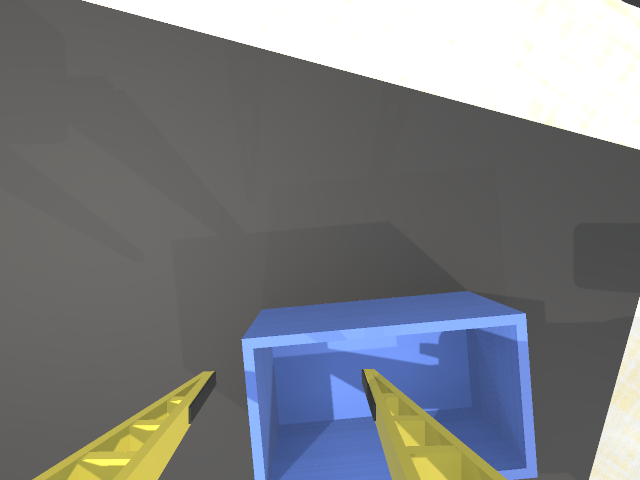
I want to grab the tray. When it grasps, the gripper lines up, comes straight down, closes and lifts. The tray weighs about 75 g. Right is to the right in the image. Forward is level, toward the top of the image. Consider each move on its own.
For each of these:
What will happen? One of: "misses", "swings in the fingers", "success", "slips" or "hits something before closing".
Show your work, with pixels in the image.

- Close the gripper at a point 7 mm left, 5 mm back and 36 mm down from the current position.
Open fingertips: (222, 355) and (335, 353)
Their height above the table: 19 mm
Way in: clear.
The fingers overlap it by 31 mm from their tips.
Width at the pads: 3 mm
Once gripped, the pads press on it head-on.
Weight: about 75 g
Center of mass: (377, 376), 54 mm horizontally from the middle of where it's gripped
The pads can hold that.
Answer: success

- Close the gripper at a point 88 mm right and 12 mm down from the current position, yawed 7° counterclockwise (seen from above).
Open fingertips: (444, 371) and (574, 353)
Their height above the table: 43 mm
Way in: clear.
The fingers overlap it by 7 mm from their tips.
Width at the pads: 3 mm
Once gripped, the pads press on it head-on.
Weight: about 75 g
Center of mass: (377, 376), 53 mm horizontally from the middle of where it's gripped
The pads can hold that.
Answer: success
